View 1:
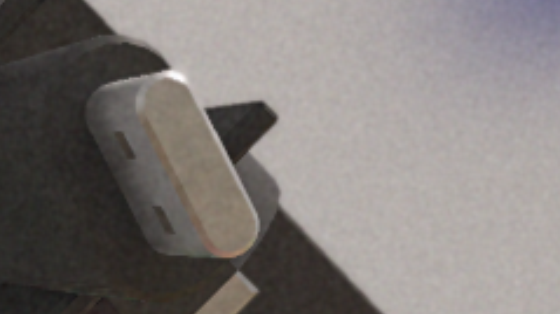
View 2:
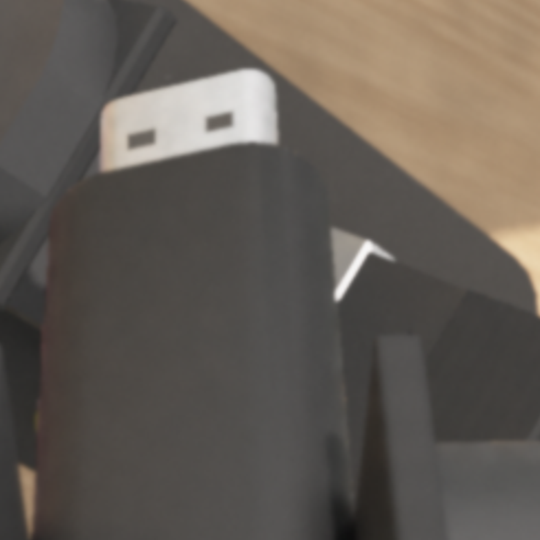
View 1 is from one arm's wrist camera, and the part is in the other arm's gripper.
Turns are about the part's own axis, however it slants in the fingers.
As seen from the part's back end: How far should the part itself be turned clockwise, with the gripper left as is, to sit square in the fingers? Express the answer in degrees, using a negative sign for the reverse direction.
16
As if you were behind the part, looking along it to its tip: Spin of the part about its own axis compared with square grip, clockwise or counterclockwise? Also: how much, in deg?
16° counterclockwise
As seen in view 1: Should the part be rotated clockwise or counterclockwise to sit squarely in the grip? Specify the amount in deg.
16° counterclockwise
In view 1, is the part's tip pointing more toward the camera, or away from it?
toward
